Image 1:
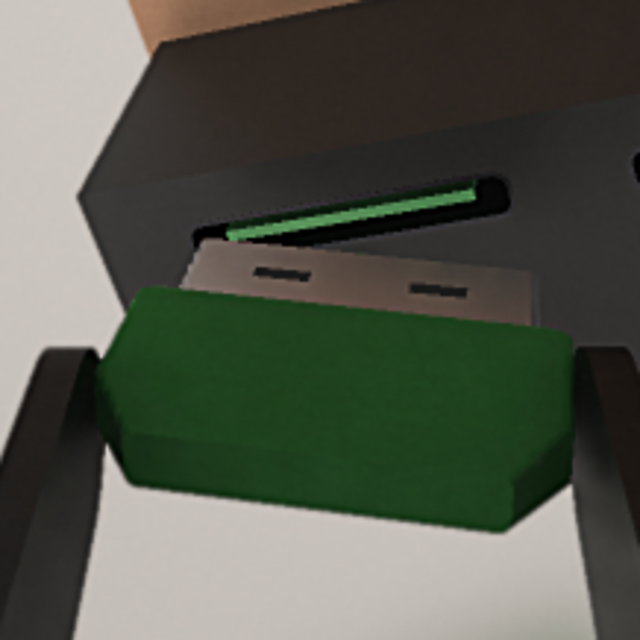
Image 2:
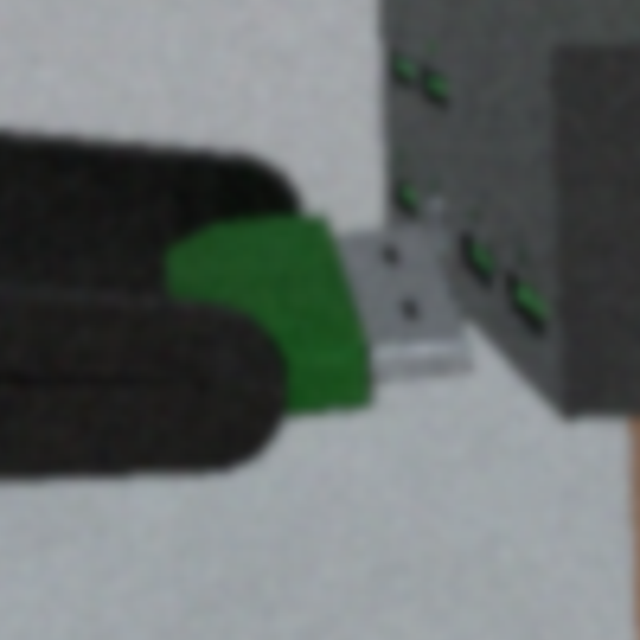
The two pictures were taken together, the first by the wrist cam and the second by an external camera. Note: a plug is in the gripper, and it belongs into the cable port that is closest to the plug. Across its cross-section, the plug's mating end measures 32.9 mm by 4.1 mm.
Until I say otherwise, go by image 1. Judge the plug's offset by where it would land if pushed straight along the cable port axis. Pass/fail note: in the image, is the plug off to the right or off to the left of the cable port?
Off to the right
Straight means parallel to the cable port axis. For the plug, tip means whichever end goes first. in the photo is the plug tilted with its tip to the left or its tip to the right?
right
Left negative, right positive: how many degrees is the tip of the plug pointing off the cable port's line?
3°
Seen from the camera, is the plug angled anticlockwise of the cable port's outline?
No
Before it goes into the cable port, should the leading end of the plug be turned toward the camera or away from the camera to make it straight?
toward
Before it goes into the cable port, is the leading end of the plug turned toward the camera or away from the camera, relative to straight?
away
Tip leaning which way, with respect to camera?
Away from the camera.
